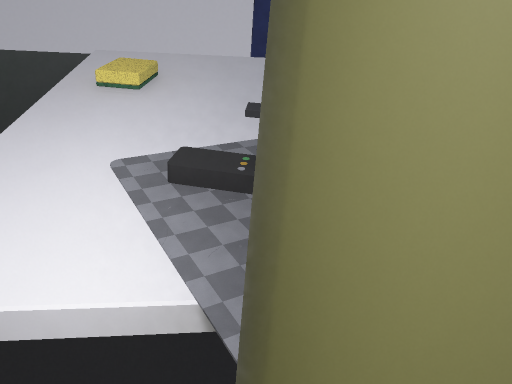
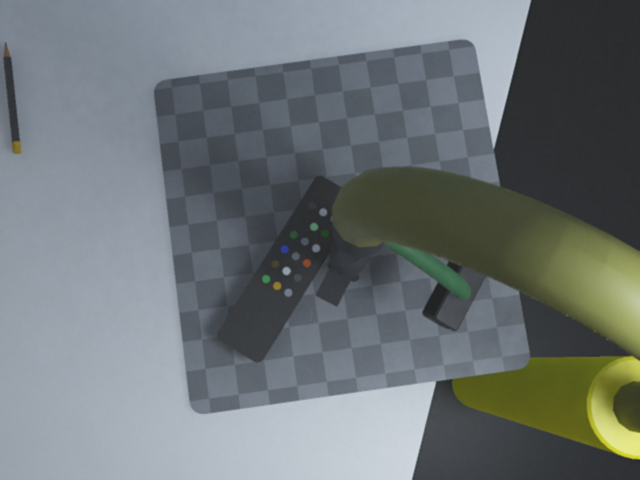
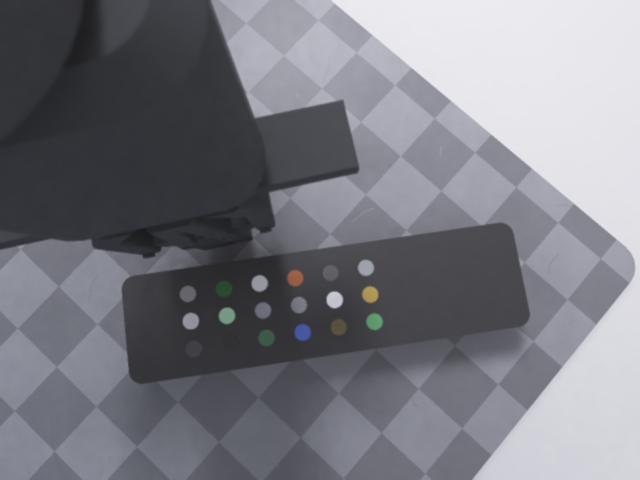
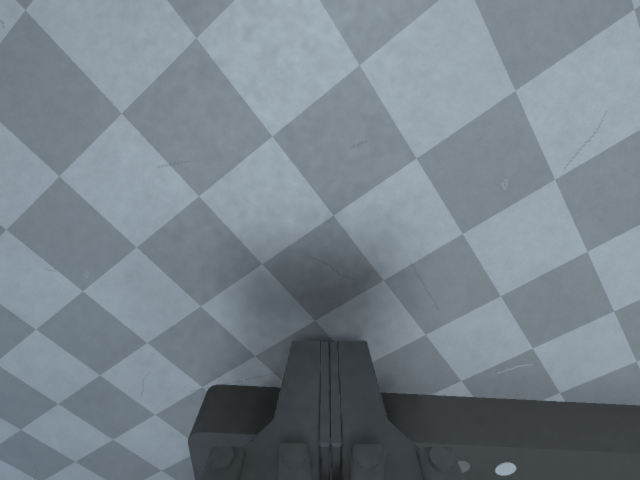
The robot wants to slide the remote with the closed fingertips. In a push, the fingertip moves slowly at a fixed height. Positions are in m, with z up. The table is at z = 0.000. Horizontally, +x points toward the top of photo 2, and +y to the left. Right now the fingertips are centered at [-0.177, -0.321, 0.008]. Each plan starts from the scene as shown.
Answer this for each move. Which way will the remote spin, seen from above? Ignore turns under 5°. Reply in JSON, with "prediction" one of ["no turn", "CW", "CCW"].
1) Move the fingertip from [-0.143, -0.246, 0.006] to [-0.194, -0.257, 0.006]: {"prediction": "no turn"}
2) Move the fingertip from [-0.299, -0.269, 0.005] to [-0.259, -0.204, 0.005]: {"prediction": "CW"}
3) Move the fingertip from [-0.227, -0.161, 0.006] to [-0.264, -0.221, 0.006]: {"prediction": "CCW"}
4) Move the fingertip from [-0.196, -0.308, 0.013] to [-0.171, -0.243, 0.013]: {"prediction": "CCW"}
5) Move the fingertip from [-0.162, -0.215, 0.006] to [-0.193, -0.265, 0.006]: {"prediction": "no turn"}
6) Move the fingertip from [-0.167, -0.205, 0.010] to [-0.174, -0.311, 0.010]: {"prediction": "CW"}
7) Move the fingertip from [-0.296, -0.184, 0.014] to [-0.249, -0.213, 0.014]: {"prediction": "no turn"}
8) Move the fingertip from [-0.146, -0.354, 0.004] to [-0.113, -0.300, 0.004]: {"prediction": "CCW"}
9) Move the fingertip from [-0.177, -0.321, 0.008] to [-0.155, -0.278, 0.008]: {"prediction": "CCW"}
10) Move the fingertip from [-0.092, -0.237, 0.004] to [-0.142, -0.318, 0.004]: {"prediction": "CW"}
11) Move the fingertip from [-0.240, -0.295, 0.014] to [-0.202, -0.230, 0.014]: {"prediction": "CW"}
